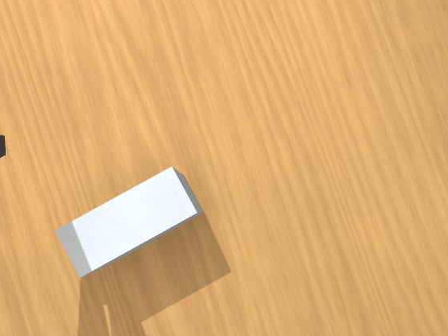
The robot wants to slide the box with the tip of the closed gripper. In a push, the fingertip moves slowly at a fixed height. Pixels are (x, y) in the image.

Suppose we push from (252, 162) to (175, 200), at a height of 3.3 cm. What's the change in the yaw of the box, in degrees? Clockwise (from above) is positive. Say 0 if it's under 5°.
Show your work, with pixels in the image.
In the image, it goes mostly left.
The center of mass is at (138, 220). Projected to the push's height, it's at (133, 220).
The push's line passes through the center of mass.
Pushing left, through the center of mass, slides it with almost no turn.
Answer: 0
